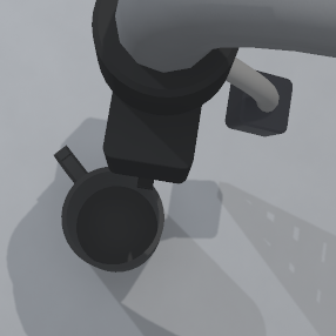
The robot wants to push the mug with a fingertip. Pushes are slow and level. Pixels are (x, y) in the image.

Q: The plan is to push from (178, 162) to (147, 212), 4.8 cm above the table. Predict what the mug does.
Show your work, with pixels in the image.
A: In the image, it goes mostly down.
The center of mass is at (110, 216).
The push's line passes right of the center of mass.
Pushing down, right of the center of mass, turns it clockwise.
Answer: It slides, and turns clockwise by about 30° (seen from above).
